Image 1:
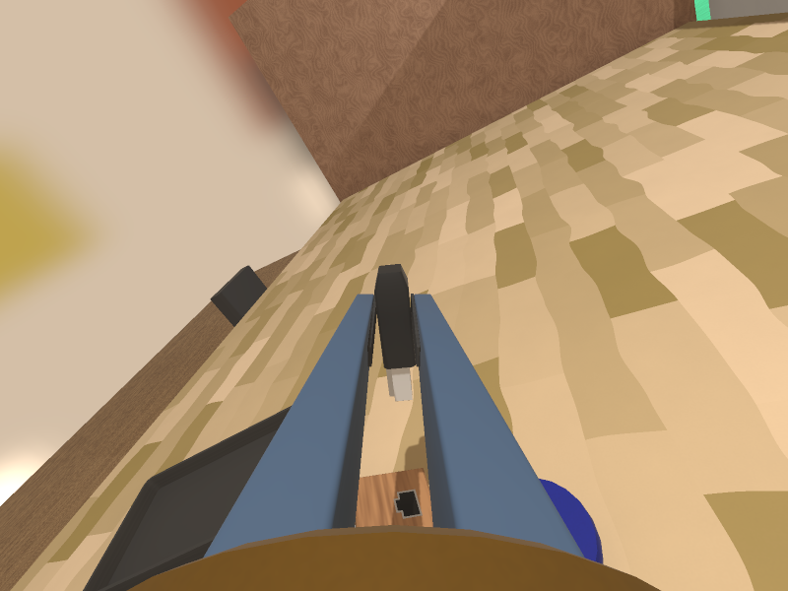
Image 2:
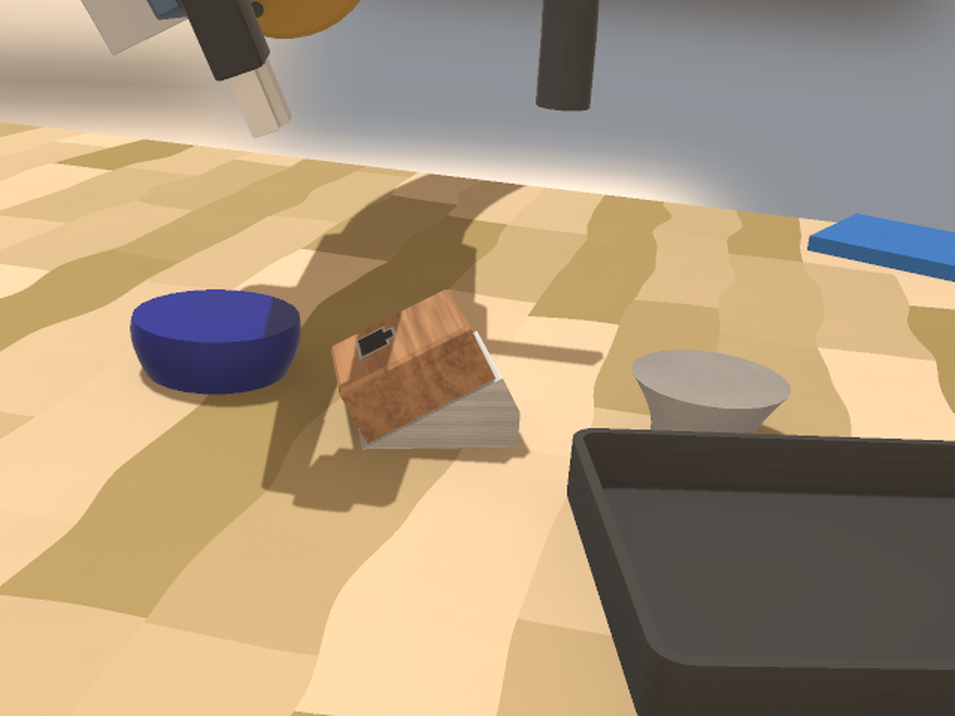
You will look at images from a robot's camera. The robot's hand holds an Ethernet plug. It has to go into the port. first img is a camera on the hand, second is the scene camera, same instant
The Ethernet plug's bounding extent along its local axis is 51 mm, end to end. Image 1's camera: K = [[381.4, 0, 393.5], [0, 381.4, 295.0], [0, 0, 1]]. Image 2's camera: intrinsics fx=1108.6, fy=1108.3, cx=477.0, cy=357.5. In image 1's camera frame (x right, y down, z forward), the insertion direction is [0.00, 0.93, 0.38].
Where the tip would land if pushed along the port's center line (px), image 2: (383, 337)
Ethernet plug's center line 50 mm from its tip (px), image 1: (389, 270)
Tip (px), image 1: (403, 392)
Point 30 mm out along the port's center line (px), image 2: (318, 243)
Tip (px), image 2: (269, 127)

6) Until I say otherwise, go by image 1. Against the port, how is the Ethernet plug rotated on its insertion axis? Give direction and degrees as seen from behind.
Clockwise 11°

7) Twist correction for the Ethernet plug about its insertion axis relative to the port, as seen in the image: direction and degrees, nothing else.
counterclockwise 11°

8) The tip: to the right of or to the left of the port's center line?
Left

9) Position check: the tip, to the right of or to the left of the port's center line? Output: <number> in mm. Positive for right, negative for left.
-3.1
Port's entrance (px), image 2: (372, 342)

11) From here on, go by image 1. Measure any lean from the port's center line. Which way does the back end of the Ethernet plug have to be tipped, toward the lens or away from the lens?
Toward the lens

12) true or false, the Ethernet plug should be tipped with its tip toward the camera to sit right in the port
false
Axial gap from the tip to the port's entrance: 60.8 mm
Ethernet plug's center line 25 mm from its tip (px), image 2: (226, 25)
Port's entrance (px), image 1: (409, 503)
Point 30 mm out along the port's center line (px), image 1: (410, 452)

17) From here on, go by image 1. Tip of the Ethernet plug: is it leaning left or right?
Right.

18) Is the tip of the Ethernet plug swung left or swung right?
It's swung right.
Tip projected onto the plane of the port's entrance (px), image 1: (402, 503)

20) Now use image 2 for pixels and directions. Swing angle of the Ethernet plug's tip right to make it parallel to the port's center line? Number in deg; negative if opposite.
5

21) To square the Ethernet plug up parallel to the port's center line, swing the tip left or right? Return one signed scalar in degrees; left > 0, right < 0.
-5
